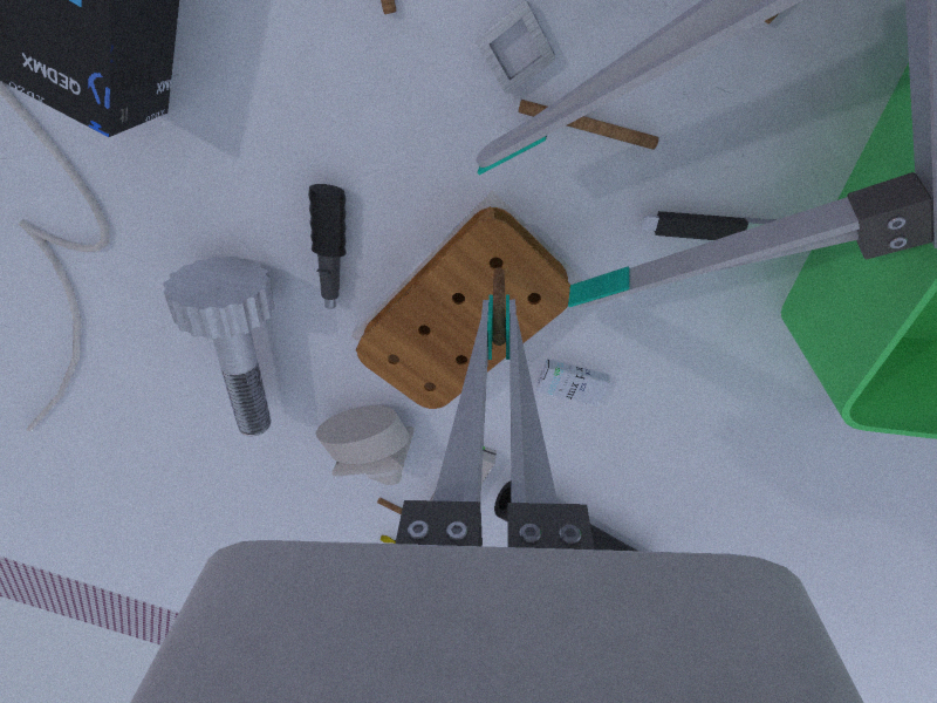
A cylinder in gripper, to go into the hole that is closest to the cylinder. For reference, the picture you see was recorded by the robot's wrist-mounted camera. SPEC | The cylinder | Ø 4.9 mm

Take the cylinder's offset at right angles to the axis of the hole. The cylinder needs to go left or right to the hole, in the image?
Left

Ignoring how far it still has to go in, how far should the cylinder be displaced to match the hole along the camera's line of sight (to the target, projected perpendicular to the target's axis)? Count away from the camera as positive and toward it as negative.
-4 mm
